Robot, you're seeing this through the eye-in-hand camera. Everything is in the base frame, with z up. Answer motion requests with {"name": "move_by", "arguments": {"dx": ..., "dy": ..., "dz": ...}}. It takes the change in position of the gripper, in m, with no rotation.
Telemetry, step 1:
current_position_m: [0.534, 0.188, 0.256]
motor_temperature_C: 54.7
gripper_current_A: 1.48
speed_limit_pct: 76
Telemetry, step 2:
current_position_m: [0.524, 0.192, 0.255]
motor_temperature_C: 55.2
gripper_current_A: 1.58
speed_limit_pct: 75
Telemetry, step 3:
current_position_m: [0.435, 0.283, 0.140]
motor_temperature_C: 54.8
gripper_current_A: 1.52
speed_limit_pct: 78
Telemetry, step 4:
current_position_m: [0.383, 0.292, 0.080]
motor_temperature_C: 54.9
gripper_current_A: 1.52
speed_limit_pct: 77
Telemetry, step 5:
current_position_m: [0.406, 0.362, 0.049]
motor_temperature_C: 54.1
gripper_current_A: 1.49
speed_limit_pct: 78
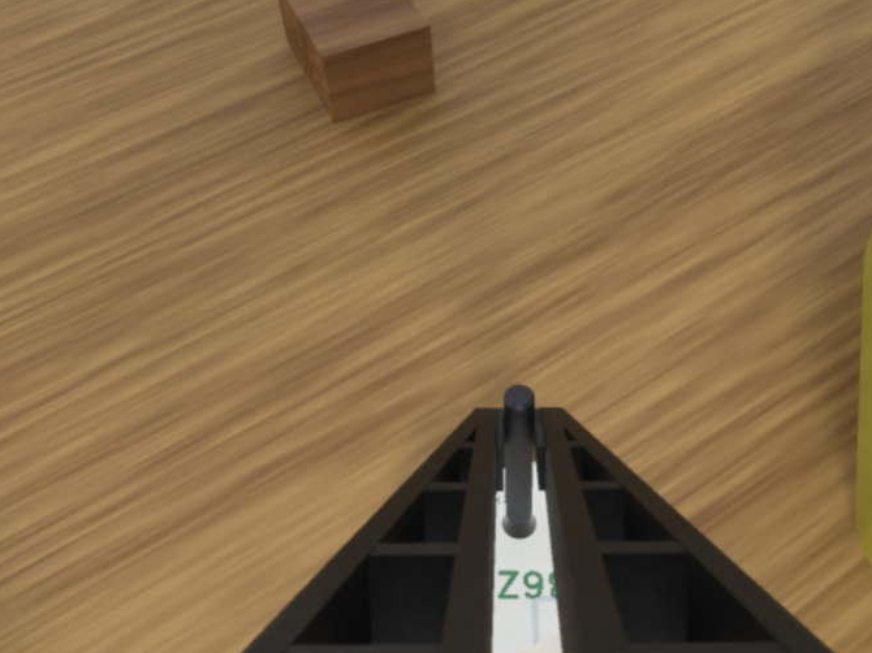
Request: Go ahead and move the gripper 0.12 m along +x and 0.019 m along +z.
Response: {"name": "move_by", "arguments": {"dx": 0.120, "dy": 0.000, "dz": 0.019}}

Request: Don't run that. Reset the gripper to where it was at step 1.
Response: {"name": "move_by", "arguments": {"dx": 0.128, "dy": -0.174, "dz": 0.207}}

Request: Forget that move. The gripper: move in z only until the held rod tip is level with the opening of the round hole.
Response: {"name": "move_by", "arguments": {"dx": 0.000, "dy": 0.000, "dz": -0.005}}
